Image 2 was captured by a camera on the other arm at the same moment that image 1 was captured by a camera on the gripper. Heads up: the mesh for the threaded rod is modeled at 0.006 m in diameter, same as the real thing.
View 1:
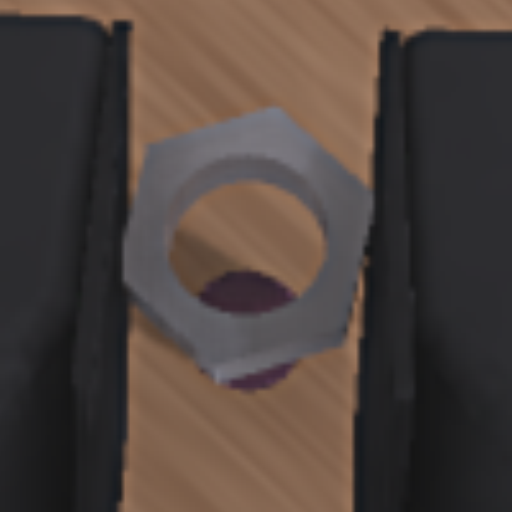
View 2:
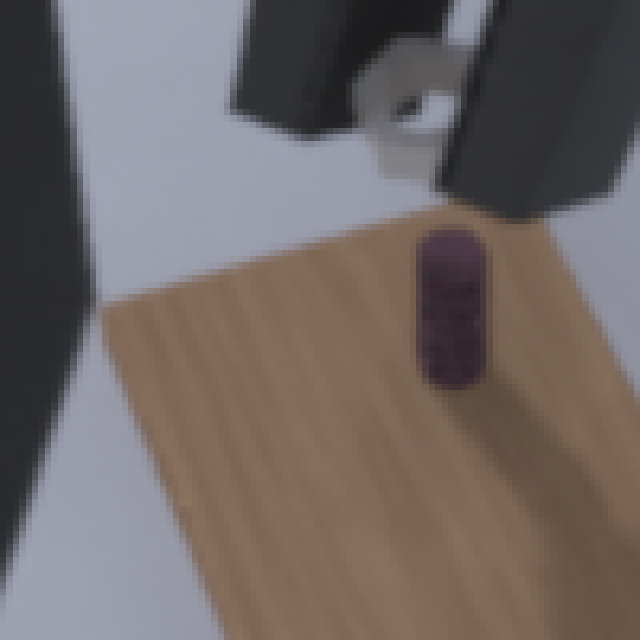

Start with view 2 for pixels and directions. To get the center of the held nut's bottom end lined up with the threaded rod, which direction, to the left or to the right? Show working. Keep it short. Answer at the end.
Leading end at (430, 130), threaded rod at (451, 252)
Gap along the axis ≈ 17.5 mm
Pushed straight on, it lands at (433, 278)
Its miss has a component of 18.2 px to the left
Scale that way ≈ 12.59 px/mm
Offset = 18.2 / 12.59 = 1.4 mm
Answer: Right
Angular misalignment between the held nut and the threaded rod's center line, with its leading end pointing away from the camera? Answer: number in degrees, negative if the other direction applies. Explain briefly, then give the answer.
If it were straight, the held nut would be seen about 42° from end-on
It's seen about 34° from end-on
Its back end leans 42 - 34 = 8° nearer to the camera, so its leading end points further from the camera
Answer: 8
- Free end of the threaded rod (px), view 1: (246, 330)
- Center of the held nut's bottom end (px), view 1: (248, 258)
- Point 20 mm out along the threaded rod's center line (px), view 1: (246, 330)
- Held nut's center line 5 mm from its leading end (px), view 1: (246, 235)
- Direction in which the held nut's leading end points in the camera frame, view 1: [0.06, 0.21, 0.98]
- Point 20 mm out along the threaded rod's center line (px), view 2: (448, 81)
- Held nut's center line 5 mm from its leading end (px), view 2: (425, 93)
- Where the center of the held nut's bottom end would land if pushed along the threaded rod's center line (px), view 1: (247, 267)
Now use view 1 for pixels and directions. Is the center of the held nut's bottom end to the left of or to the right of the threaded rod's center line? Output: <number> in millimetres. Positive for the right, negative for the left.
0.1
